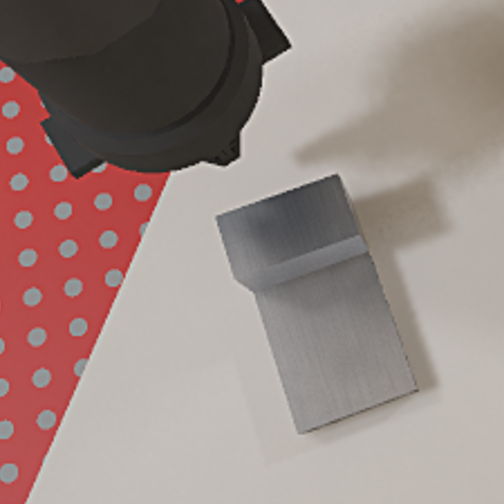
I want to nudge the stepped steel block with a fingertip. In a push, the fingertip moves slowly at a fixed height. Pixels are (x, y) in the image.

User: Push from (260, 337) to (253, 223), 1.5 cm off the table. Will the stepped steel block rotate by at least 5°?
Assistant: Yes.
